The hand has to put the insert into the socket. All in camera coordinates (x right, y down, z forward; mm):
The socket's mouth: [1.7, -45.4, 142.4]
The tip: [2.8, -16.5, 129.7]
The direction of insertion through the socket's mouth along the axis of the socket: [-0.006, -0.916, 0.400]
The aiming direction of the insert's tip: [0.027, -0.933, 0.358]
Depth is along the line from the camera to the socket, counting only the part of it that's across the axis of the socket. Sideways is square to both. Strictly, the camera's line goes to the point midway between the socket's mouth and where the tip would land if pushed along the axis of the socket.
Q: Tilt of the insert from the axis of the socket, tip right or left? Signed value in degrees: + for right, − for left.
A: 1.9
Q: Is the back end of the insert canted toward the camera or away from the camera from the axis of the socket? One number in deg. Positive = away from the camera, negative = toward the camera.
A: 2.6
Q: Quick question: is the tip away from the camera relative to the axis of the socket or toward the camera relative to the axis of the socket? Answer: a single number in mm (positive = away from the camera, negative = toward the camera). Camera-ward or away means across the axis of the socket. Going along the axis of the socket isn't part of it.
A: -0.1
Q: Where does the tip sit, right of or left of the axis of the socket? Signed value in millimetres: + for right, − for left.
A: 0.9
